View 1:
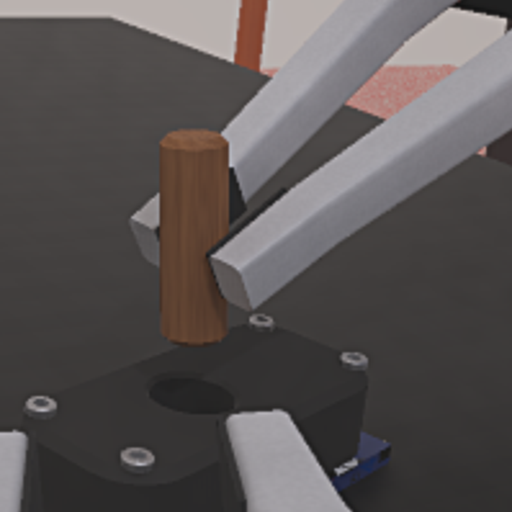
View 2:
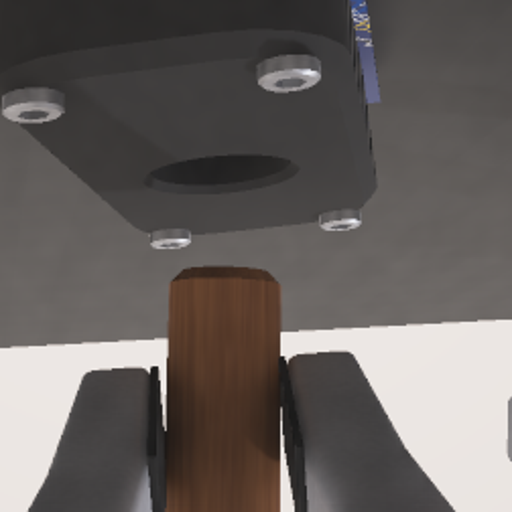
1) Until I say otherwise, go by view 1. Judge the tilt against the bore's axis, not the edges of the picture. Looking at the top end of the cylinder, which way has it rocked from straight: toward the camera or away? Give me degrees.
Away from the camera, 2.0°
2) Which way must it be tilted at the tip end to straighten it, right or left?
left
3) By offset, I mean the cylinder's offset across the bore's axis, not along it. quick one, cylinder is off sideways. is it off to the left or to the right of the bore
to the left
